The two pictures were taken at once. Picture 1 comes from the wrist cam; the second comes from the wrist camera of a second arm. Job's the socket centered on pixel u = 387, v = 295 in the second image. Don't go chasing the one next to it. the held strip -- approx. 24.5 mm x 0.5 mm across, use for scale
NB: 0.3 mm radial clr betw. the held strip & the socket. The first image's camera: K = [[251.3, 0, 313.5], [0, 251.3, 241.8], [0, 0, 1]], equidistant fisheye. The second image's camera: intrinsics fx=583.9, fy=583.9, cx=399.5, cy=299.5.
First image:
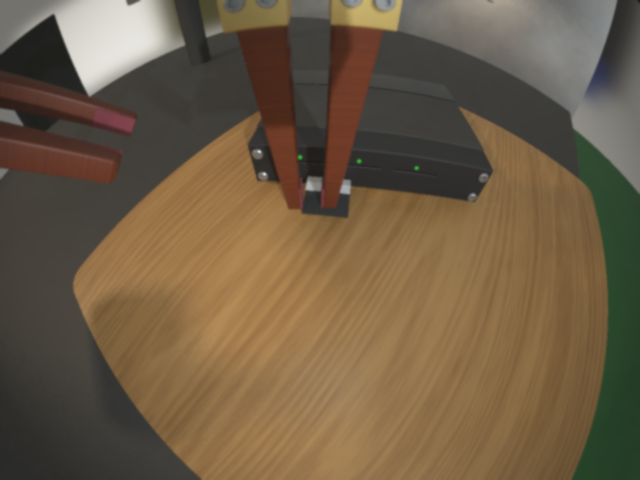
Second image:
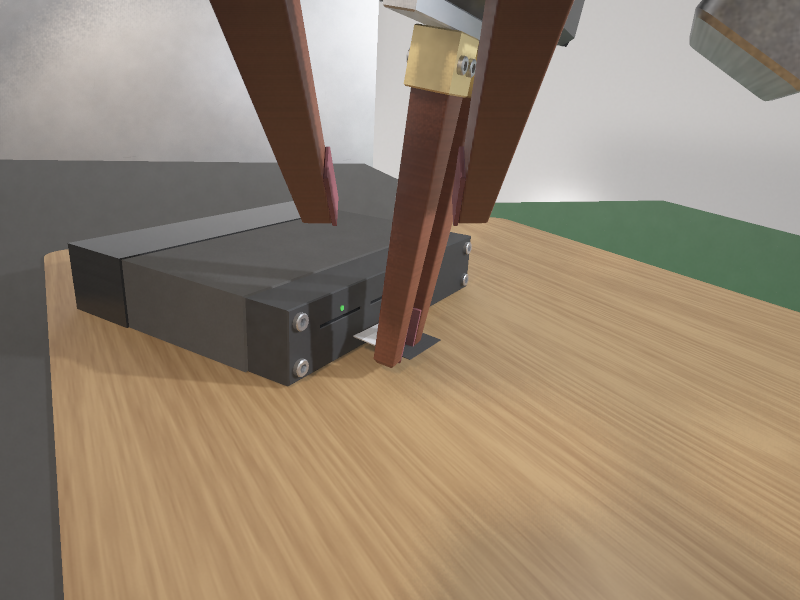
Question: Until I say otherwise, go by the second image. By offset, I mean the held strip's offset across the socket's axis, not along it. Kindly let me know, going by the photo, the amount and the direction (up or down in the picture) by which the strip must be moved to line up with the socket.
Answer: Up, 14.7 mm

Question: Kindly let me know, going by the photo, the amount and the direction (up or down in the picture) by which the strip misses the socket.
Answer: Down, 14.7 mm
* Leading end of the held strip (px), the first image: x=329, y=178
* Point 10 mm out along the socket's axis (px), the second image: x=408, y=300

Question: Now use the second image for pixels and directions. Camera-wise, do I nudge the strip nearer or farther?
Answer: farther

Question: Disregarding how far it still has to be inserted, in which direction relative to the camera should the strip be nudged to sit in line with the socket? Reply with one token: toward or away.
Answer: away
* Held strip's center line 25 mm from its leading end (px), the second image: x=424, y=348
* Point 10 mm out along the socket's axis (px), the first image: x=358, y=178
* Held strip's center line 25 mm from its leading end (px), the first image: x=324, y=214
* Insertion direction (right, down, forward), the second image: [-0.85, -0.22, 0.48]
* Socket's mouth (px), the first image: x=358, y=165

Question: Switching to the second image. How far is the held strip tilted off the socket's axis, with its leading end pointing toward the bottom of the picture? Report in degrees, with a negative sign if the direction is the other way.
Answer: -5

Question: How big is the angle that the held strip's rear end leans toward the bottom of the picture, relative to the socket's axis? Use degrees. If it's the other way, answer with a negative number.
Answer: +5
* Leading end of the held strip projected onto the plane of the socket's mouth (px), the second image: x=365, y=325
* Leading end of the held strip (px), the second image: x=371, y=327
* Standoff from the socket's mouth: 2.8 mm
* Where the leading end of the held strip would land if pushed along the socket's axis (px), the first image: x=329, y=175

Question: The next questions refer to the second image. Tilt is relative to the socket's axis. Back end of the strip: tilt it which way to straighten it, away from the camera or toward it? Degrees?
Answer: Toward the camera, 2°

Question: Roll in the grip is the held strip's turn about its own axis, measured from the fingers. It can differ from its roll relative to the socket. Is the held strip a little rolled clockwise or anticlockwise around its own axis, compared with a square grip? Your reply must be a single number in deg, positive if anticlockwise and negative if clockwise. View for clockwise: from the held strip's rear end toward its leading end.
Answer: +1

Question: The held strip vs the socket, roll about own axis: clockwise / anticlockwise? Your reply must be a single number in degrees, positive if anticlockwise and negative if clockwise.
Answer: -1

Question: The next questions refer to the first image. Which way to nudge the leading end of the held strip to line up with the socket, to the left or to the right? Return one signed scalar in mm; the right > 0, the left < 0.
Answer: +15.8
